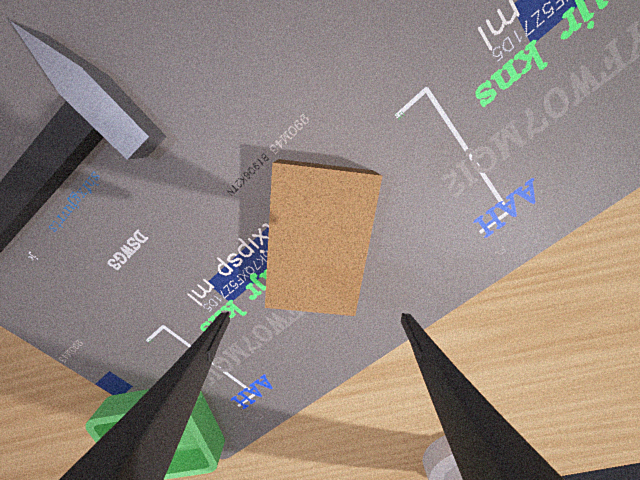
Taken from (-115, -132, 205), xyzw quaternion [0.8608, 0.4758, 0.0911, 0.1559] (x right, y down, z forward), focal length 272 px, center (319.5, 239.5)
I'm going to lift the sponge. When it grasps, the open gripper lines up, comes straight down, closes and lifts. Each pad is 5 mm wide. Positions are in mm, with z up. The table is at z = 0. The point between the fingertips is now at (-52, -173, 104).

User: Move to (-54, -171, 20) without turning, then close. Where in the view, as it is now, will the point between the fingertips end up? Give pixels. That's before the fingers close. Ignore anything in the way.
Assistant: (317, 242)

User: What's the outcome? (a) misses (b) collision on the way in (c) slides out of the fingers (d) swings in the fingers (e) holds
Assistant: e

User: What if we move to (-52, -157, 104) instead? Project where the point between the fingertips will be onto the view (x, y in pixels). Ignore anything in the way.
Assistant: (345, 300)

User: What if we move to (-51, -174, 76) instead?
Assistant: (315, 287)
